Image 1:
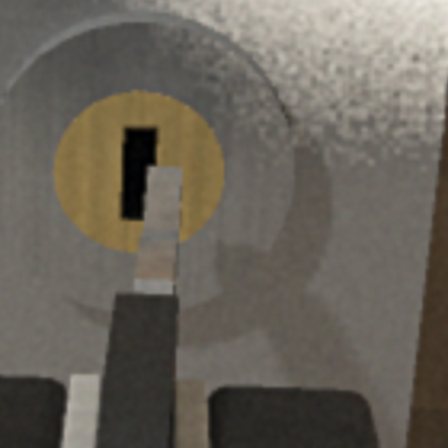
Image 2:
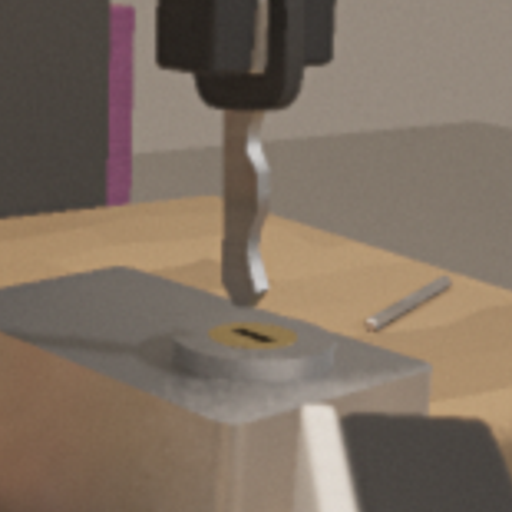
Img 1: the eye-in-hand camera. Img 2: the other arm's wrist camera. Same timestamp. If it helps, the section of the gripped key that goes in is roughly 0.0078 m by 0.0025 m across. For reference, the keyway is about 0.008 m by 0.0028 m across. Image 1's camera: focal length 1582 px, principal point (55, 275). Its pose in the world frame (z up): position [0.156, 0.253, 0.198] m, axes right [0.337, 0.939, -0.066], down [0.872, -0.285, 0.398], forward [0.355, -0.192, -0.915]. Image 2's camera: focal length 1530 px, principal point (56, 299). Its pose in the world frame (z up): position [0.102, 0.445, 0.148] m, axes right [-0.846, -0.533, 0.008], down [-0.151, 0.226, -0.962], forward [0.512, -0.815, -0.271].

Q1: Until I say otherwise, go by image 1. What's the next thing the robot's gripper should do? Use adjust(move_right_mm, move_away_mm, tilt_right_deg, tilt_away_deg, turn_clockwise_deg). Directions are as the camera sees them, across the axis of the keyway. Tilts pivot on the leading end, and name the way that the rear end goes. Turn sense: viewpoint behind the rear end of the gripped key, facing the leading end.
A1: adjust(-2.1, 0.3, 2, -5, 0)
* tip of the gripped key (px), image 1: (165, 193)
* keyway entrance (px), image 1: (138, 173)
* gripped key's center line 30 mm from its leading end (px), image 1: (144, 406)
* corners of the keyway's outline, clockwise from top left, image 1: (122, 125), (158, 126), (154, 221), (119, 219)
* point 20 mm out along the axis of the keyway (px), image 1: (133, 272)
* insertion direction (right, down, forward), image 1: [0.07, -0.40, 0.91]
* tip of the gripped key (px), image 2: (245, 306)
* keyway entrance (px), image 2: (252, 335)
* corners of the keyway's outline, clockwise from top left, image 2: (228, 331), (241, 327), (278, 340), (264, 343)
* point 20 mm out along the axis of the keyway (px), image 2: (258, 208)
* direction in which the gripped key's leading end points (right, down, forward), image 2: [0.02, 0.98, 0.18]
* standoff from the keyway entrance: 5 mm
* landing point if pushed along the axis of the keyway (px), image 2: (244, 338)
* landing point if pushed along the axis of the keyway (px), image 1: (165, 171)
